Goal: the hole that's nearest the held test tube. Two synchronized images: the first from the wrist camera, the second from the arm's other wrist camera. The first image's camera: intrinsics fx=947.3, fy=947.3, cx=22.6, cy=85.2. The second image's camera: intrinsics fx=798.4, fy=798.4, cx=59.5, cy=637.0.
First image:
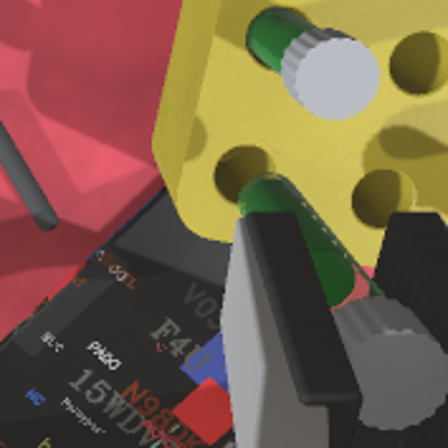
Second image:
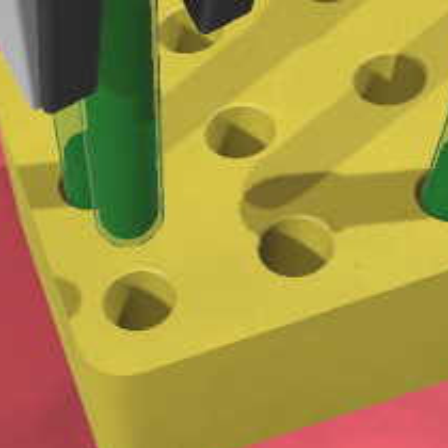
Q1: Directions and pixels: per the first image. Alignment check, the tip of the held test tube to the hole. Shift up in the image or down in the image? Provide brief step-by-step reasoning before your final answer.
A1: Tip at (266,198), hole at (245,175)
Gap along the axis ≈ 15.3 mm
Pushed straight in, it lands at (246,169)
Its miss has a component of 5.7 px up in the image
Scale that way ≈ 5.05 px/mm
Offset = 5.7 / 5.05 = 1.1 mm
Final answer: Down
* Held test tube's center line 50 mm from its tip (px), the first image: (369,344)
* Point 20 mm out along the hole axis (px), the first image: (272,214)
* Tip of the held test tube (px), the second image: (129,222)
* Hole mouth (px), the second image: (138,298)
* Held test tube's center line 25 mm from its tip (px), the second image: (115,57)
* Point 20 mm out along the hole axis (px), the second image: (131,201)
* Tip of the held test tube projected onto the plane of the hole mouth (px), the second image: (135,293)
